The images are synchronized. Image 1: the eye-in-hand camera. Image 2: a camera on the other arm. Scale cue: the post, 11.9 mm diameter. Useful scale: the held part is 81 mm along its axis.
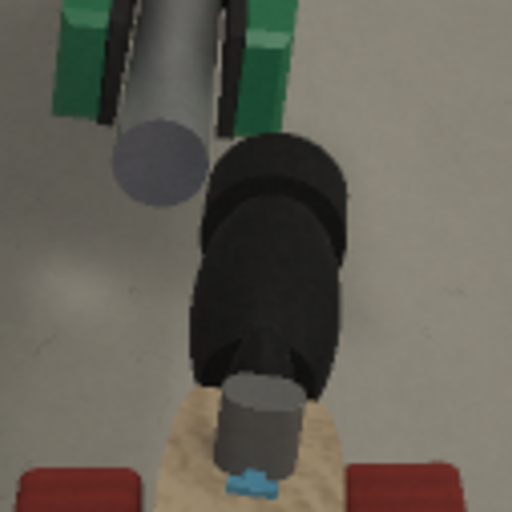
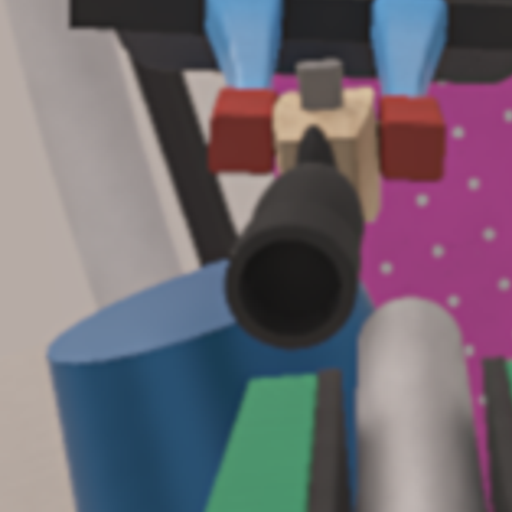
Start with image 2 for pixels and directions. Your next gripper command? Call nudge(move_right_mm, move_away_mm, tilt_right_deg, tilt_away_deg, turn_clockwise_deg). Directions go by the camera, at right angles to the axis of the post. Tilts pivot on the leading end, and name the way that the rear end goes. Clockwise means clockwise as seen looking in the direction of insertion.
nudge(14.3, 2.5, -3, 0, 0)
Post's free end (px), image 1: [160, 163]
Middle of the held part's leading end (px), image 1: [277, 194]
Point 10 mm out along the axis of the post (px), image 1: [154, 205]
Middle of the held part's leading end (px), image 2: [290, 288]
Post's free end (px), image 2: [410, 347]
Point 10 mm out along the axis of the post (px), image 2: [408, 315]
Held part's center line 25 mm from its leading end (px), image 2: [308, 226]
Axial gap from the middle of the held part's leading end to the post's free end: 0.0116 m
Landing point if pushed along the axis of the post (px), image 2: [285, 323]
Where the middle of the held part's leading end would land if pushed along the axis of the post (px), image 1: [277, 146]
